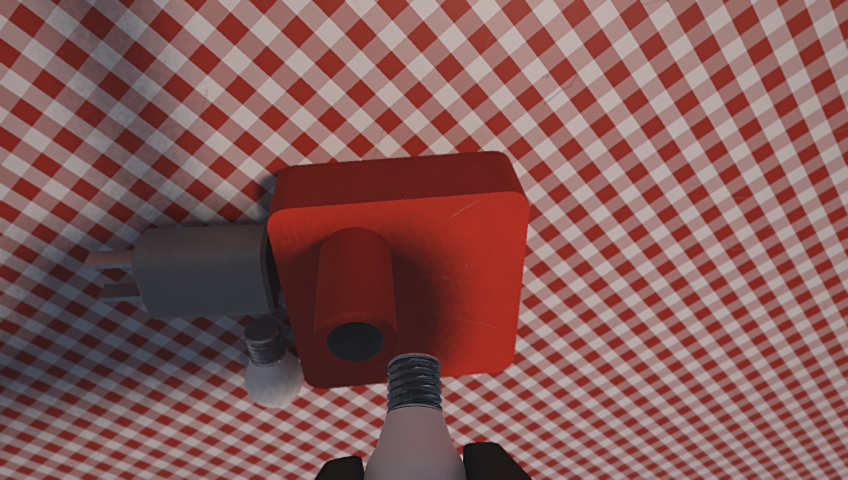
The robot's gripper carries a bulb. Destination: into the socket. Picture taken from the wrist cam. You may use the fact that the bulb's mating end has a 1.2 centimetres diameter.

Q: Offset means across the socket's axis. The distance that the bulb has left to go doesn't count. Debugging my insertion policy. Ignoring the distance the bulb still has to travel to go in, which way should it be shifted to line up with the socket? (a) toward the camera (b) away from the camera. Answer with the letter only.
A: a
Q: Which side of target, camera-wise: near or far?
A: Far.
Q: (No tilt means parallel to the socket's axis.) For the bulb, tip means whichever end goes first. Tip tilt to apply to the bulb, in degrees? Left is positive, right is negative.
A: +4°
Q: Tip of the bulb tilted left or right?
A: Right
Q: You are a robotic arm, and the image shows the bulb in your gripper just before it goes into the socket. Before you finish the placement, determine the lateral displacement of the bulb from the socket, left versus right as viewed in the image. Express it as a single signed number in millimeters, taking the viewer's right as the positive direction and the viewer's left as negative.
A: +12.9 mm
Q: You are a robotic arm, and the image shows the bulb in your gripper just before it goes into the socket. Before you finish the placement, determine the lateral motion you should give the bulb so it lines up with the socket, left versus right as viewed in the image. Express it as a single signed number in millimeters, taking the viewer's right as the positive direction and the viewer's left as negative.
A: -12.9 mm
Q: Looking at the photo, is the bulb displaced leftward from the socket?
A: No
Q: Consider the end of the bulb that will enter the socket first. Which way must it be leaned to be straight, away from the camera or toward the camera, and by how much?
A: Away from the camera, 16°
